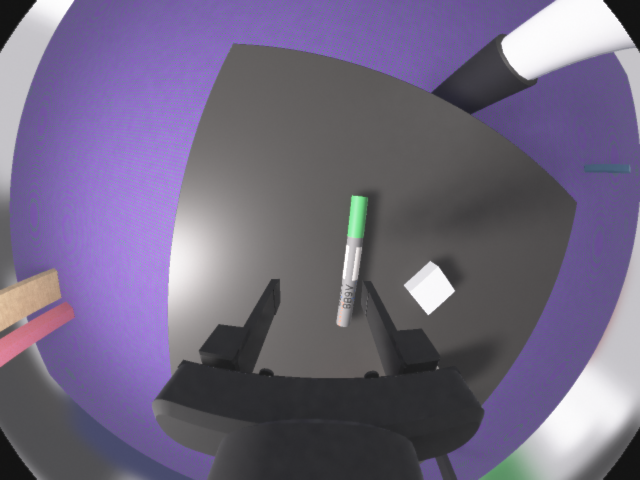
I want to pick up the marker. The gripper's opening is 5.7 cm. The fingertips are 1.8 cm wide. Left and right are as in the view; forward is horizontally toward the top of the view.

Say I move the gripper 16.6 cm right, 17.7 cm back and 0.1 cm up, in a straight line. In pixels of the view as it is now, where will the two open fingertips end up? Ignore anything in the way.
[437, 418] and [475, 408]

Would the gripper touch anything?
No

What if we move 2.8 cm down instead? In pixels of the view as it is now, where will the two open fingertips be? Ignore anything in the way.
[286, 276] and [356, 278]

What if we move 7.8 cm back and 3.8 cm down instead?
[292, 346] and [350, 347]

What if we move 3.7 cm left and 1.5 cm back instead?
[233, 306] and [308, 311]
